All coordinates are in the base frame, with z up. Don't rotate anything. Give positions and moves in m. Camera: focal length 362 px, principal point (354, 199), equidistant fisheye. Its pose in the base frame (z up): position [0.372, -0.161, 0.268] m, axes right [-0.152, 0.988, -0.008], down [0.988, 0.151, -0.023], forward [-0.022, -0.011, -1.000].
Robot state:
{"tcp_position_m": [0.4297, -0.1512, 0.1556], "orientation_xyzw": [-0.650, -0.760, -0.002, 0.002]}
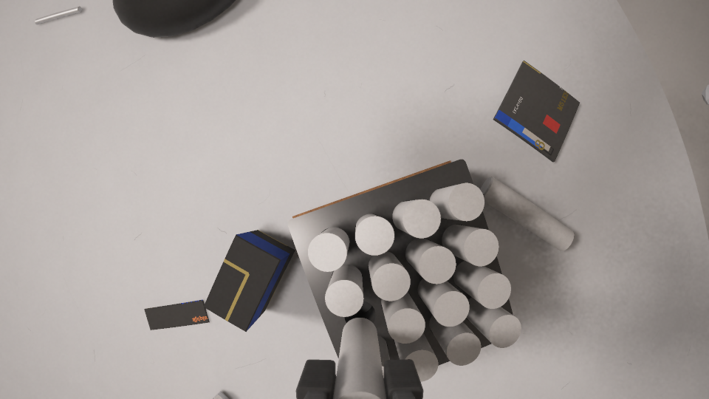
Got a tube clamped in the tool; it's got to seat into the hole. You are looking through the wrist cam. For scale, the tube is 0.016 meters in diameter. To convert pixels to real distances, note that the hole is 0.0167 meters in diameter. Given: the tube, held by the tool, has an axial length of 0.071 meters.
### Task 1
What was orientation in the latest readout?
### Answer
[-0.650, -0.760, -0.002, 0.002]
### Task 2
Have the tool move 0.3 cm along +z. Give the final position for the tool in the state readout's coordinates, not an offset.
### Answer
[0.4297, -0.1512, 0.1586]
